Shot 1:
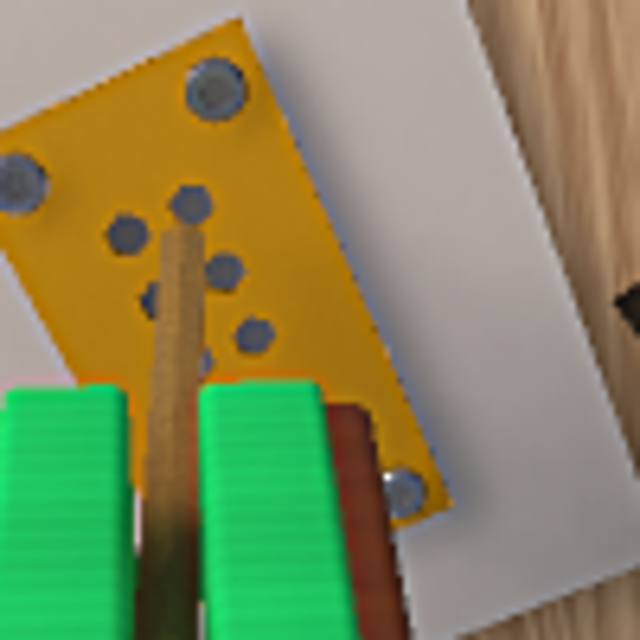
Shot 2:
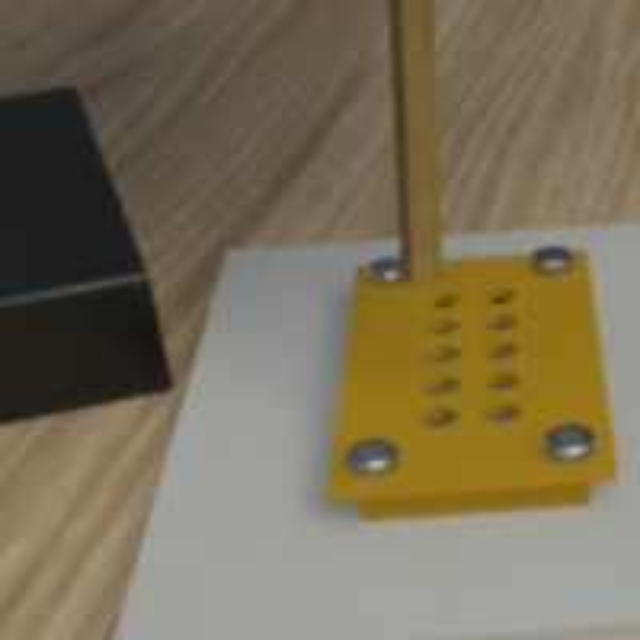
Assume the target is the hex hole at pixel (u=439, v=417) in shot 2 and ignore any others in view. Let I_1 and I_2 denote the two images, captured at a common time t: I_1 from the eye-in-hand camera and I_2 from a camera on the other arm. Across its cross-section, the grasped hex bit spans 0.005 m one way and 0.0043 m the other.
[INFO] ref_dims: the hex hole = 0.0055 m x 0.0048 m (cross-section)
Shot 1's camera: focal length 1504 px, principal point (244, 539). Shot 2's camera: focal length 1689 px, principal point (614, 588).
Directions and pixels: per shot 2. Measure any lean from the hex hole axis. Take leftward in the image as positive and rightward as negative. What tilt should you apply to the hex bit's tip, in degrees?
-4.3°
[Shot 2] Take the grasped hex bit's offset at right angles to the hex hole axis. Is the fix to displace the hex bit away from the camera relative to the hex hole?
Yes
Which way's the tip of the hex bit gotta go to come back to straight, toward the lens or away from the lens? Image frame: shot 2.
Away
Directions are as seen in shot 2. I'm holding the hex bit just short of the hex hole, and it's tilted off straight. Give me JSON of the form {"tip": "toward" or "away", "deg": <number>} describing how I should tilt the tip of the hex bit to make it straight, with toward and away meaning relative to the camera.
{"tip": "away", "deg": 4.1}
